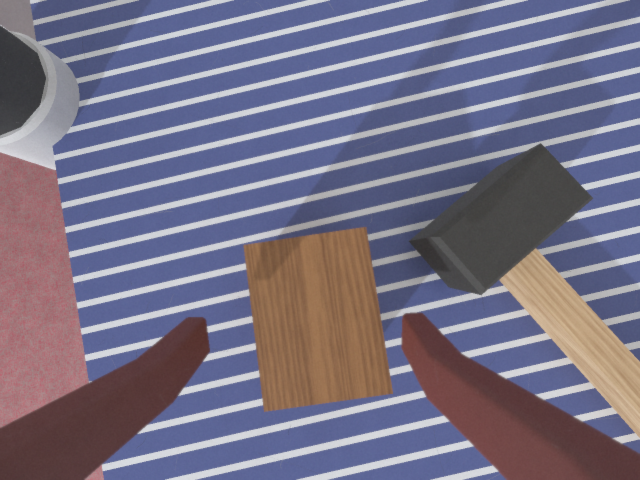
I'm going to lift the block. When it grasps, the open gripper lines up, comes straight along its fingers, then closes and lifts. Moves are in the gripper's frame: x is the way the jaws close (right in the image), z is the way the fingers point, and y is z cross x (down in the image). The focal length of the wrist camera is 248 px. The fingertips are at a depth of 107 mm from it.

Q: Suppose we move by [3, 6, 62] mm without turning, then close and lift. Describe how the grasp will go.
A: It's held firmly, and lifts cleanly.

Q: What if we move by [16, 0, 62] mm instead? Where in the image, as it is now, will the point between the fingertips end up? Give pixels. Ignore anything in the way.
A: [334, 282]

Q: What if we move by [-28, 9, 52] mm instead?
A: [267, 302]

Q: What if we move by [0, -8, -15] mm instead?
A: [299, 337]

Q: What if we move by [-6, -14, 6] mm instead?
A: [291, 297]
